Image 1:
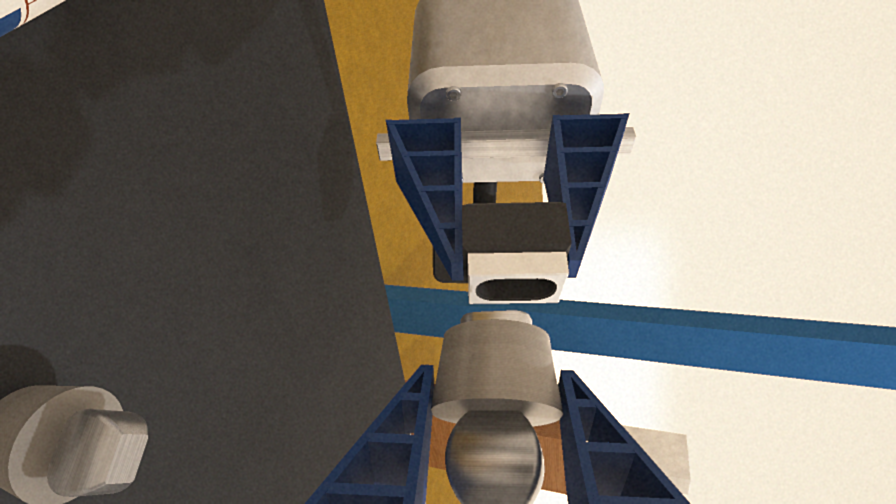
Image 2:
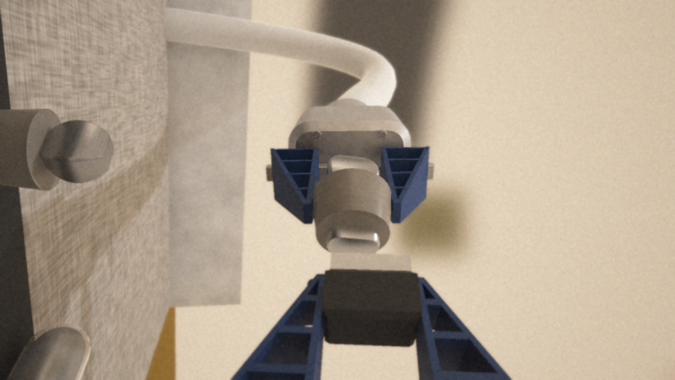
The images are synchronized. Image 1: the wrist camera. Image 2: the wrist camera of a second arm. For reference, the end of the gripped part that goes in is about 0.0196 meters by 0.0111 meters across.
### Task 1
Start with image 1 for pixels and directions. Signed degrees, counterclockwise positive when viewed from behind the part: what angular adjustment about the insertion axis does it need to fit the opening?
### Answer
-10

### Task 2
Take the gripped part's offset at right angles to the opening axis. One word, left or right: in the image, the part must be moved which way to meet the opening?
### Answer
right

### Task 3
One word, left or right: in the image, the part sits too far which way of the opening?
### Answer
left

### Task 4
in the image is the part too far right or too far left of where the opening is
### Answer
too far left

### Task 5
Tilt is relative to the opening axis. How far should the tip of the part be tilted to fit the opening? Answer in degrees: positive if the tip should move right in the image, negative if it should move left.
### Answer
-3°

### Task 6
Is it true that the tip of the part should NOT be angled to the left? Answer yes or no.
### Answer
no

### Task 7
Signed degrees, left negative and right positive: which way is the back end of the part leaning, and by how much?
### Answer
-3°

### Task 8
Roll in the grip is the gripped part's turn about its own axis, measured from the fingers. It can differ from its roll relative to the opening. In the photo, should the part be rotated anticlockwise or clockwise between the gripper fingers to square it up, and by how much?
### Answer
It should be rotated 10° clockwise between the fingers.

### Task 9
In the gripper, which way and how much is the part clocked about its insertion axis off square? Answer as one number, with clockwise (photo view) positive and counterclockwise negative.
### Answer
-10°
